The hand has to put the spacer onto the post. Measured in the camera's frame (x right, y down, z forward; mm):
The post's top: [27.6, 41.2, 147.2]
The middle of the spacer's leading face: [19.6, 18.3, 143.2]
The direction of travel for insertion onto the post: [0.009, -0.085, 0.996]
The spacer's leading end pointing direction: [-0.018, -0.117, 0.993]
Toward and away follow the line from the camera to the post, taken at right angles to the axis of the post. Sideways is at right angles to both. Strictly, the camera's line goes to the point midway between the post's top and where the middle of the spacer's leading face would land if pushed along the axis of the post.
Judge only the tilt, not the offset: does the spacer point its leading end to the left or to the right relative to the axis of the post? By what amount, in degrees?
0°
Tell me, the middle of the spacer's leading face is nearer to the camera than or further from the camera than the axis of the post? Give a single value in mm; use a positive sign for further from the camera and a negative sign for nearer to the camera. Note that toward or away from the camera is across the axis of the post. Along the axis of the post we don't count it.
-24
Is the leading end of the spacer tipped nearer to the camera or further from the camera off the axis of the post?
nearer
